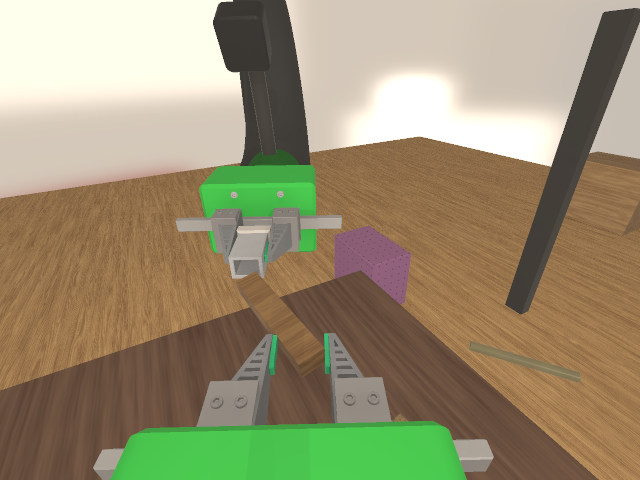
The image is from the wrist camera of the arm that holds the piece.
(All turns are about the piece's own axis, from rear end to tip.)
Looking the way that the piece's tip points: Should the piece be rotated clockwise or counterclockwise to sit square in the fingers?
Clockwise

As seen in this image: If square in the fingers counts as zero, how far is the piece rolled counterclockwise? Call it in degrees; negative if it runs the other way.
8

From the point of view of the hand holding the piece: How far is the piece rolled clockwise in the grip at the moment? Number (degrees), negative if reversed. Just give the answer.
-8

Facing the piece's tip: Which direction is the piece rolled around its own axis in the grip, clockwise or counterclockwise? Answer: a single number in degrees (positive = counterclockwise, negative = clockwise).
-8
